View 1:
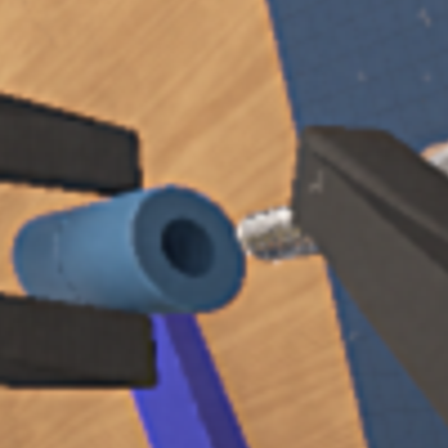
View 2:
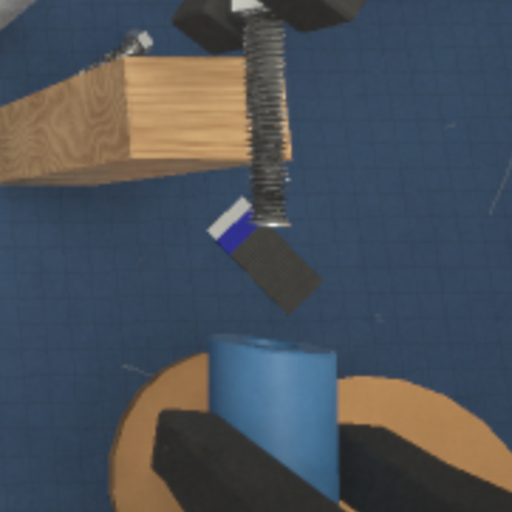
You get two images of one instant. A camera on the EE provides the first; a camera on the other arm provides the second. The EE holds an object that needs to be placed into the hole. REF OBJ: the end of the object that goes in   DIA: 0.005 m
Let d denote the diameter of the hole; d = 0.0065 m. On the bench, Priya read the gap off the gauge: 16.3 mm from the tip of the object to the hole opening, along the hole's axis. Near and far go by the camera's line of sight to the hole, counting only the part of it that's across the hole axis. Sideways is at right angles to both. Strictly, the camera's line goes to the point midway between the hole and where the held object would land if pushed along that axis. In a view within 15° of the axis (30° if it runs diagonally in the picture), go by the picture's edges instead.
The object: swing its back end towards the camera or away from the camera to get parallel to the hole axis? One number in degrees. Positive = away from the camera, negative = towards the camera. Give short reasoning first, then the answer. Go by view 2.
If it were straight, the object would be seen about 90° from end-on
It's seen about 89° from end-on
Its back end leans 90 - 89 = 1° towards the camera, so its tip points away from the camera
Answer: 1

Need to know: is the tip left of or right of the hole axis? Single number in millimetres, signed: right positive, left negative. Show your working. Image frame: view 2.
Tip at x=268, y=225, hole at x=269, y=343
Gap along the axis ≈ 16.3 mm
Pushed straight in, it lands at x=269, y=343
Its miss has a component of 0.5 px right
Scale that way ≈ 9.17 px/mm
Offset = 0.5 / 9.17 = 0.1 mm
Answer: 0.1

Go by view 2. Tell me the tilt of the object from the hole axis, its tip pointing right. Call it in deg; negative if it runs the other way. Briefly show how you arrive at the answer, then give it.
Tip at x=268, y=225
30 mm back along its center line: x=262, y=16
If it were straight, that would be at x=267, y=16
The difference has a component of 5.0 px left
At about 8.8 px/mm, that's 5.0 / 8.8 = 0.6 mm
Its back end leans asin(0.6 / 30) = 1° that way, so its tip points right
Answer: 1

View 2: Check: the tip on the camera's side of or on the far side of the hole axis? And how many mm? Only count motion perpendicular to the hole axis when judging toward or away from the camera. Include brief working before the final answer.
View 2: tip at x=268, y=225, hole at x=269, y=343
View 1: tip at x=260, y=237, hole at x=188, y=247
Let g be the gap along the axis, d the offset away from view 2's camera, and s the offset to the right in view 2
s ≈ 0.1 mm
In view 2 it looks 16.2 mm out along the axis: 0.99 g + 0.12 d = 16.2
In view 1 it looks 0.0 mm across the axis (down is positive): 0.78 d + 0.63 s = 0.0
Solving: g = 16.4 mm, d = -0.1 mm
Answer: Camera's side, 0.1 mm
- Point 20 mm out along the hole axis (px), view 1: x=279, y=234
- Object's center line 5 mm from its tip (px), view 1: x=285, y=232
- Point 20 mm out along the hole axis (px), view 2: x=268, y=199
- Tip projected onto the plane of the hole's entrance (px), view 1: x=187, y=247
